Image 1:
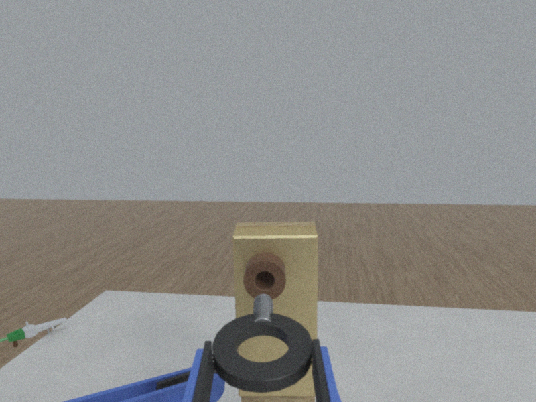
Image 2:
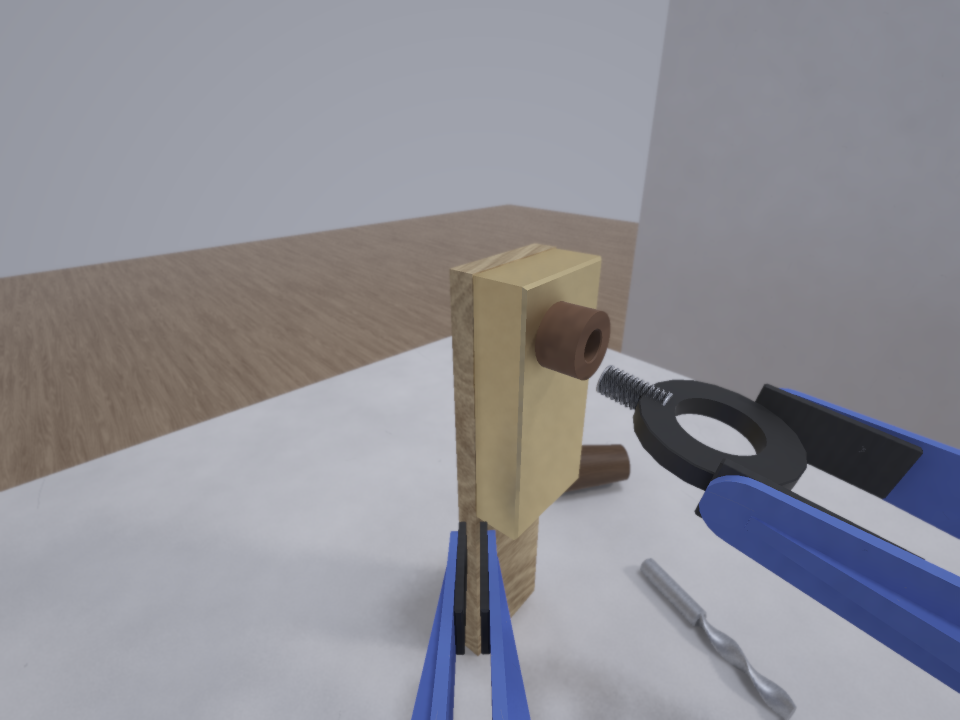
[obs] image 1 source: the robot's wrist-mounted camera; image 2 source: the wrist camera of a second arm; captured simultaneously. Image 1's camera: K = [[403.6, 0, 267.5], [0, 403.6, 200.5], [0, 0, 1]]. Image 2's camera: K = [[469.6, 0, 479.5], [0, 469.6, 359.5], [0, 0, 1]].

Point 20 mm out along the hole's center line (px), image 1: [262, 302]
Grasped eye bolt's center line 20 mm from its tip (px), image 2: [683, 417]

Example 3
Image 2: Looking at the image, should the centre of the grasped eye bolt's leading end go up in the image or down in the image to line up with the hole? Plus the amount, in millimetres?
6.8 mm up

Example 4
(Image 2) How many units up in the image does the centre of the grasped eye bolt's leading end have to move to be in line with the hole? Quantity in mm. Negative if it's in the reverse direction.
6.8

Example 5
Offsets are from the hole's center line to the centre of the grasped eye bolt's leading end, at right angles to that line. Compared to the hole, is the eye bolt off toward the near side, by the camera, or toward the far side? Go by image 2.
Toward the far side, 3.0 mm.

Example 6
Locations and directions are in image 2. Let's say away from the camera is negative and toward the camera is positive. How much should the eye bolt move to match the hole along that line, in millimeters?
+3.0 mm
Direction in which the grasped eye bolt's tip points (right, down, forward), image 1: [0.00, -0.35, 0.94]
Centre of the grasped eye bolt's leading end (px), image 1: [263, 302]
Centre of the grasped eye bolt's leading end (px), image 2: [603, 378]
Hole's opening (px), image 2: [593, 346]
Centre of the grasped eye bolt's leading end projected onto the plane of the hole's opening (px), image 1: [263, 297]

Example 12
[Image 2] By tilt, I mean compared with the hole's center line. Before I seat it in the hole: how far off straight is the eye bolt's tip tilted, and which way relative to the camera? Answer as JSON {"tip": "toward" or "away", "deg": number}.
{"tip": "toward", "deg": 5.8}
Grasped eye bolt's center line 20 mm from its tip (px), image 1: [262, 334]
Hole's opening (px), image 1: [264, 281]
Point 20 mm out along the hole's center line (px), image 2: [675, 370]
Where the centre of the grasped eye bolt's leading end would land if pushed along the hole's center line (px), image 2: [589, 373]

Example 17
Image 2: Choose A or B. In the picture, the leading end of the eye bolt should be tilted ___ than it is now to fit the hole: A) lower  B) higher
A

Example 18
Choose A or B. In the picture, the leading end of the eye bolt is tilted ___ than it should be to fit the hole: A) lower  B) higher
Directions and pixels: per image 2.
B
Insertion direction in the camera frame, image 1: [0.03, -0.19, 0.98]

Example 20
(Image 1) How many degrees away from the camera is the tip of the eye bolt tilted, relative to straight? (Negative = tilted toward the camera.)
-9.3°

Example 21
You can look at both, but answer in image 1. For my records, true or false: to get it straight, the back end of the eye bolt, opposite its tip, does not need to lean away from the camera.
True
